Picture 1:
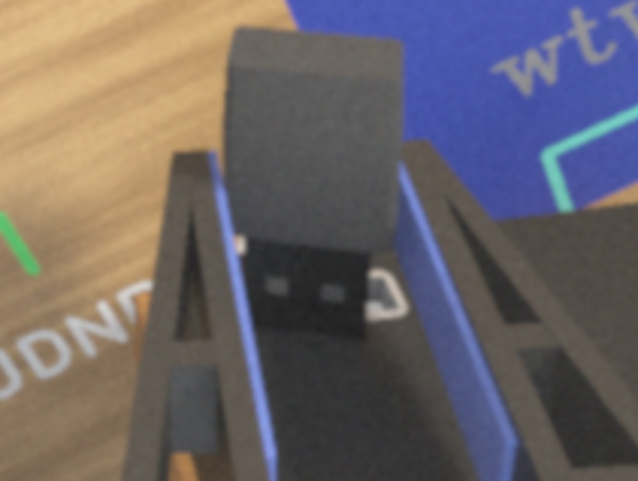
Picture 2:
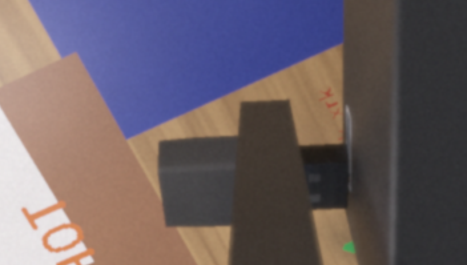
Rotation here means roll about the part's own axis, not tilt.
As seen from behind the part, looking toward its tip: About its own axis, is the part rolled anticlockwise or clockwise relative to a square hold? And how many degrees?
clockwise, 15°
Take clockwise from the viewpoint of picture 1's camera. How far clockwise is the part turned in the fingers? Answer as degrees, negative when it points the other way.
+15
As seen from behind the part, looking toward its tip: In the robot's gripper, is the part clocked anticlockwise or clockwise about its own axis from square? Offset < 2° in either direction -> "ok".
clockwise
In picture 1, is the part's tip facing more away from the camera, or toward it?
away
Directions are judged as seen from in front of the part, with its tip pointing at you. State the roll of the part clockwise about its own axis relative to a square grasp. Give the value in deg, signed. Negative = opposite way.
-15
